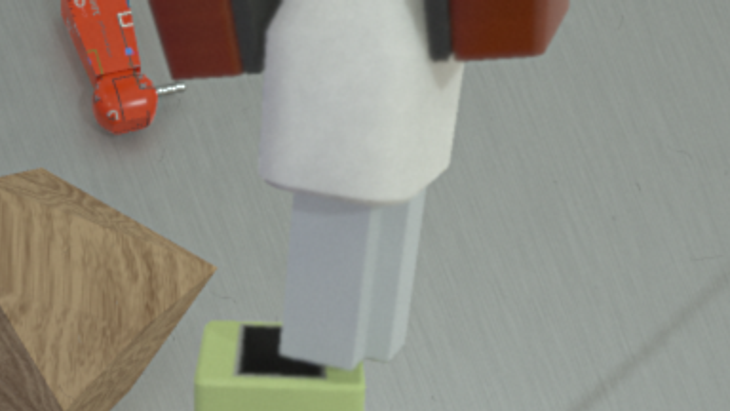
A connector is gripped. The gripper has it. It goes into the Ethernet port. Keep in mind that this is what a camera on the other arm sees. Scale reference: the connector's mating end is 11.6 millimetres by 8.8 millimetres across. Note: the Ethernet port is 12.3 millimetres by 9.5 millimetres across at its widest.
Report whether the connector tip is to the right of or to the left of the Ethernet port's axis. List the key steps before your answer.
Tip at (337, 342), Ethernet port at (280, 350)
Gap along the axis ≈ 1.0 mm
Pushed straight in, it lands at (337, 352)
Its miss has a component of 56.2 px right
Scale that way ≈ 11.09 px/mm
Offset = 56.2 / 11.09 = 5.1 mm
Final answer: Right
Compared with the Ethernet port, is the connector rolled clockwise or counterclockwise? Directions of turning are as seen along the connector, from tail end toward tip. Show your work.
Across its tip, its midline runs from (292, 332) to (384, 352)
Matched to the Ethernet port, that would run from (288, 338) to (386, 345)
So it's rolled about 21° clockwise
Final answer: Clockwise
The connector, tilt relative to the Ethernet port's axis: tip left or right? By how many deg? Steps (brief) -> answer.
Tip at (337, 342)
20 mm back along its center line: (362, 112)
If it were straight, that would be at (352, 110)
The difference has a component of 10.4 px right
At about 12.3 px/mm, that's 10.4 / 12.3 = 0.8 mm
Its tail end leans asin(0.8 / 20) = 2° that way, so its tip points left
Final answer: 2° left
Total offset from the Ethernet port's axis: 5.1 mm
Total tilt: 3°
